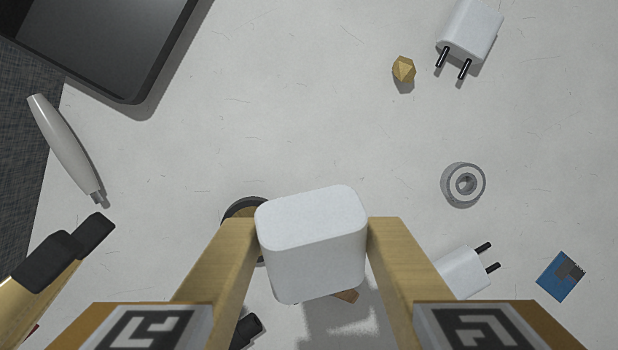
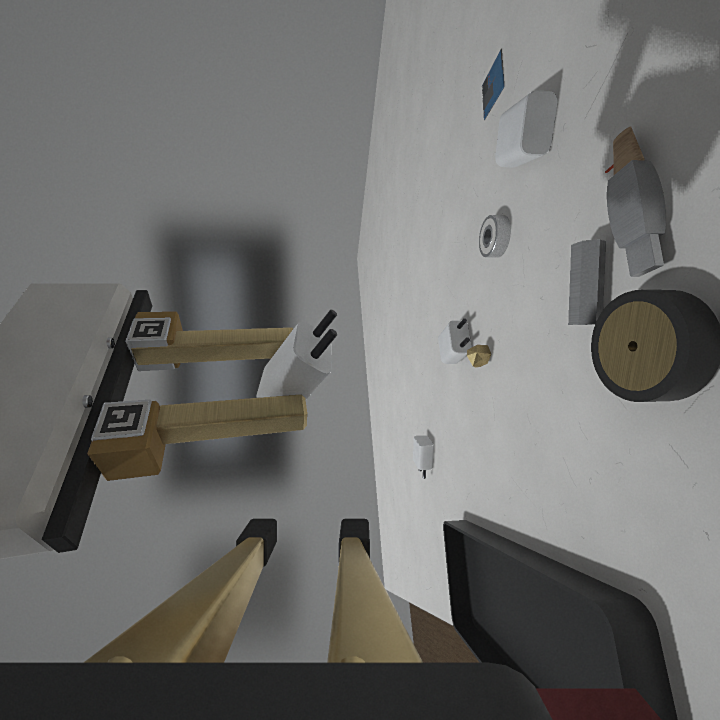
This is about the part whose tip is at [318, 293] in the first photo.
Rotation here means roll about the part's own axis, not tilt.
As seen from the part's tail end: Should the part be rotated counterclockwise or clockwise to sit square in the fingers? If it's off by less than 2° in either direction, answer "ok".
Clockwise
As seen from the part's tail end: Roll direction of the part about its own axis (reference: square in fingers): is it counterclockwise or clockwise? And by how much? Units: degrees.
Counterclockwise, 14.5°
